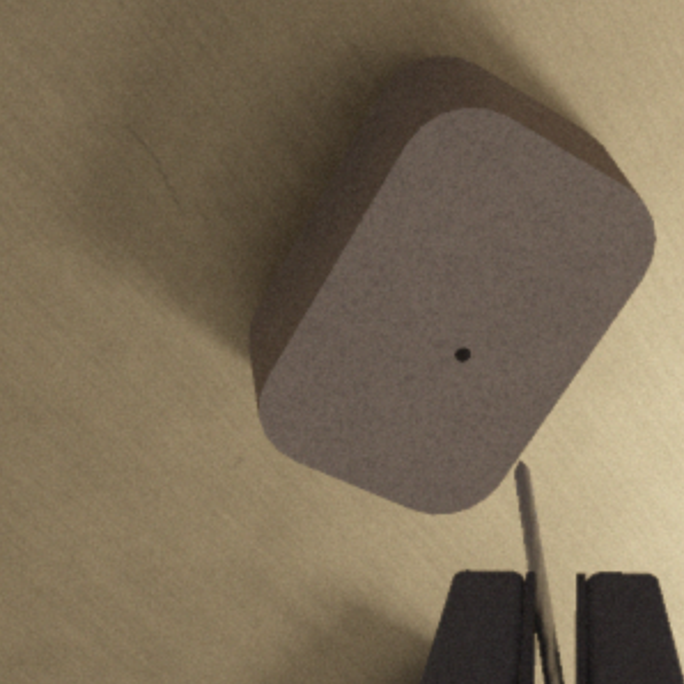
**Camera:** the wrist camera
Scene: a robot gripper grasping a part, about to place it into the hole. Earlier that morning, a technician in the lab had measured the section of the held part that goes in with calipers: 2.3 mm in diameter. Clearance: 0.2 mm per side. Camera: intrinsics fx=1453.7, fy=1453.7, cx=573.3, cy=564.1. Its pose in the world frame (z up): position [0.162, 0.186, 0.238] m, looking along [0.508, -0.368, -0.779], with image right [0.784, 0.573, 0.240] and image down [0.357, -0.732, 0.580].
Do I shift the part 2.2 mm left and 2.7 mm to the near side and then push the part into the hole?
No. That move goes the wrong way. Swing the part's rear end 6 deg right and 7 deg to the far side, pivoting on its leading end. Shift the part 2.2 mm left and 2.7 mm to the far side. Then push it straight in.
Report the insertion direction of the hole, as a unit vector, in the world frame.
[0.00, 0.00, -1.00]
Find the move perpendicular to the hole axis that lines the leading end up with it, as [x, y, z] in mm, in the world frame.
[0.9, -3.4, 0.0]
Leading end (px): (520, 460)
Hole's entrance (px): (463, 354)
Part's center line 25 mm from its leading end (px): (533, 550)
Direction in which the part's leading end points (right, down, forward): [-0.10, -0.52, 0.85]
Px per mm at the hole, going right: 6.0
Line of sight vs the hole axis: 30 deg
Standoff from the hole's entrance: 39.2 mm
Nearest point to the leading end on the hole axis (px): (511, 480)
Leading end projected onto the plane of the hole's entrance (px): (469, 336)
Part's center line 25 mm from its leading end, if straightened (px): (560, 561)
